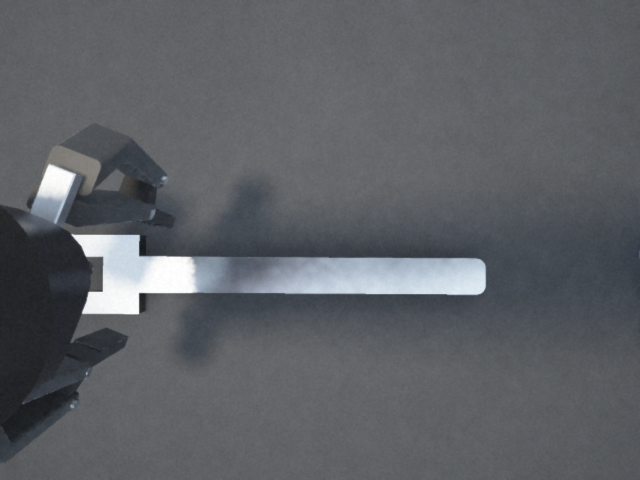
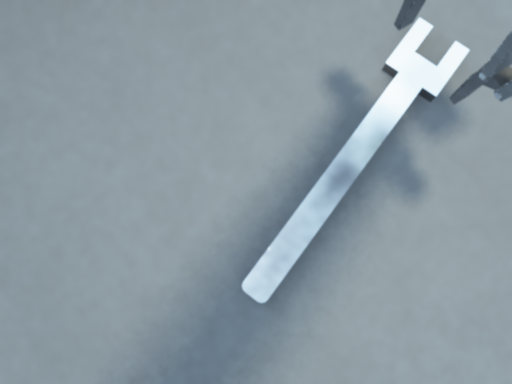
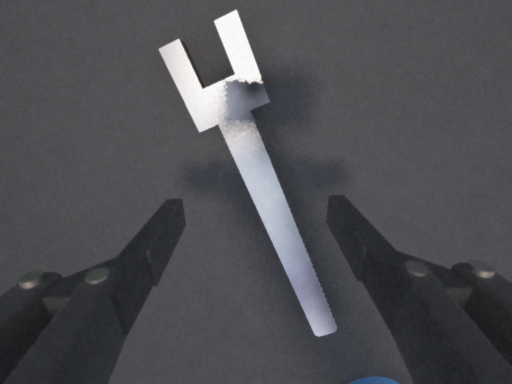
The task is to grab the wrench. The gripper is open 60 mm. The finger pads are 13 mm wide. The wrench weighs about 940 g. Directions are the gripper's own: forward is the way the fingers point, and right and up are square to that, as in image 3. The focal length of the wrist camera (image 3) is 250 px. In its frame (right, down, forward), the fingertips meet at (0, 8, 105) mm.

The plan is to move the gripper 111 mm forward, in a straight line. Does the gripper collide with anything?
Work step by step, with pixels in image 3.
Path of the gripper's tip: (255, 210) to (254, 148)
Height above the table: 104 mm to -7 mm
After 105 mm, a finger hits the table at (293, 142).
Answer: Yes.

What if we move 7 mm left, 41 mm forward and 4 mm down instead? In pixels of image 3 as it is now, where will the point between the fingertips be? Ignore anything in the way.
(243, 184)

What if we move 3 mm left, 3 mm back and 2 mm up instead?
(247, 210)

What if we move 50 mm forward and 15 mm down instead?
(255, 195)

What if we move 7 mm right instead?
(273, 210)
